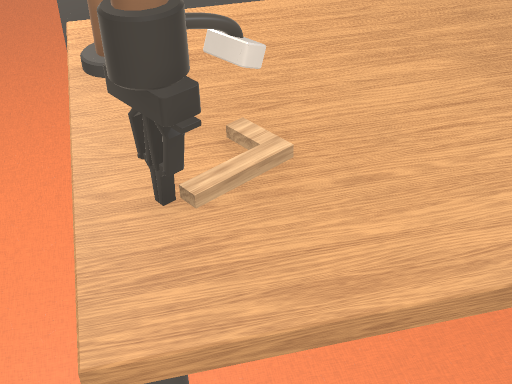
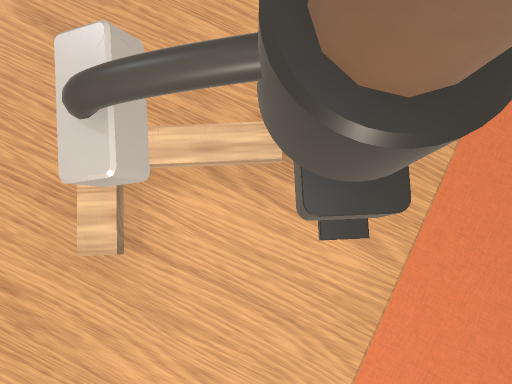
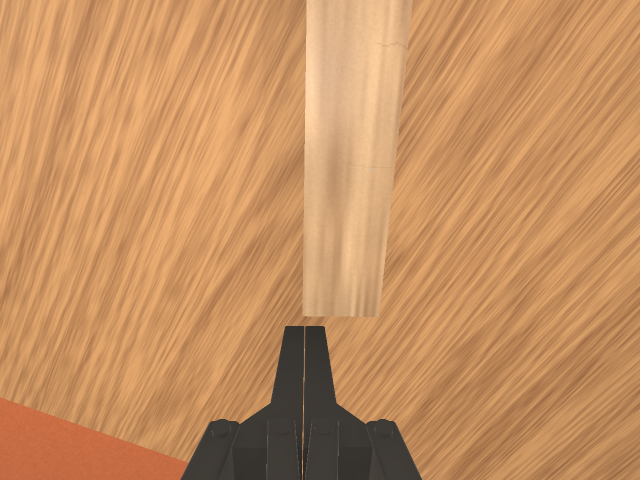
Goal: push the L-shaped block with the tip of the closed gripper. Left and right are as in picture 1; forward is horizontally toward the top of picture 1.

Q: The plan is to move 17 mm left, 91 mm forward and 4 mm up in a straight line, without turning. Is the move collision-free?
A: Yes.
